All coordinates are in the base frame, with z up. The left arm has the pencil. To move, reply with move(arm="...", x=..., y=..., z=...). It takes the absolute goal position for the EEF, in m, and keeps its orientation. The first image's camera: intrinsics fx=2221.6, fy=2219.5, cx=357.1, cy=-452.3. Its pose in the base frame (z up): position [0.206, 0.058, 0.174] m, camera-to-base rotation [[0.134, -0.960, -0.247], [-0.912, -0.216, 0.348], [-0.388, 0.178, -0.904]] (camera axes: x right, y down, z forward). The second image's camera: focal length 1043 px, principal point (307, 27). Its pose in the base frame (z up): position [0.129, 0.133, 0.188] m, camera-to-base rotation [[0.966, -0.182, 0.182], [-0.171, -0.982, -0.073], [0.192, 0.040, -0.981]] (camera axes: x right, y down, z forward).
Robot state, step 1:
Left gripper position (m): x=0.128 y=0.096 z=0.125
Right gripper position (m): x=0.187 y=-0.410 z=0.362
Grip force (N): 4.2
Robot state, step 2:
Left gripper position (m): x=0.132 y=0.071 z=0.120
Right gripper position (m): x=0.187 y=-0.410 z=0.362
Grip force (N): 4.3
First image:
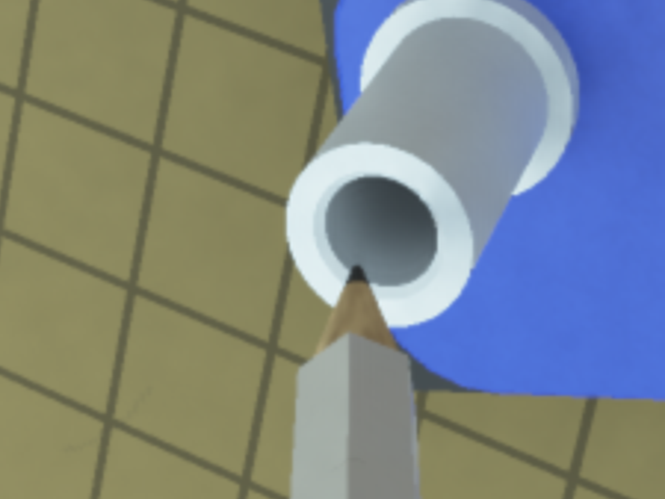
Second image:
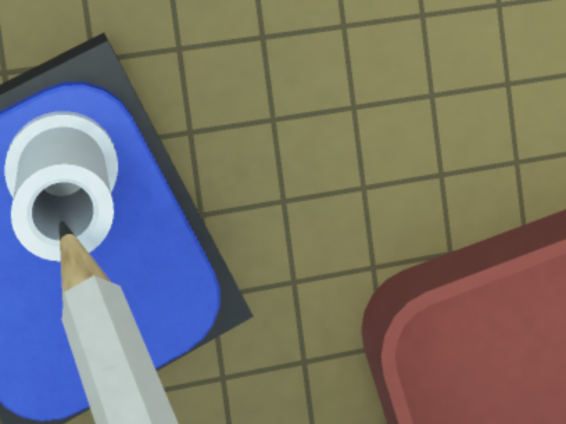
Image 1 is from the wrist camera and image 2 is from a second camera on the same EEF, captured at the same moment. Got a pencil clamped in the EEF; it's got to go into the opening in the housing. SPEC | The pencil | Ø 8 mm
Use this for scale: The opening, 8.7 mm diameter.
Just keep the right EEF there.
move(arm="right", x=0.187, y=-0.410, z=0.362)
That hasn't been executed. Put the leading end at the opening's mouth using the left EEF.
move(arm="left", x=0.132, y=0.071, z=0.115)
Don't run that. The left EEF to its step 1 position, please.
move(arm="left", x=0.128, y=0.096, z=0.125)
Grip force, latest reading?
4.3 N
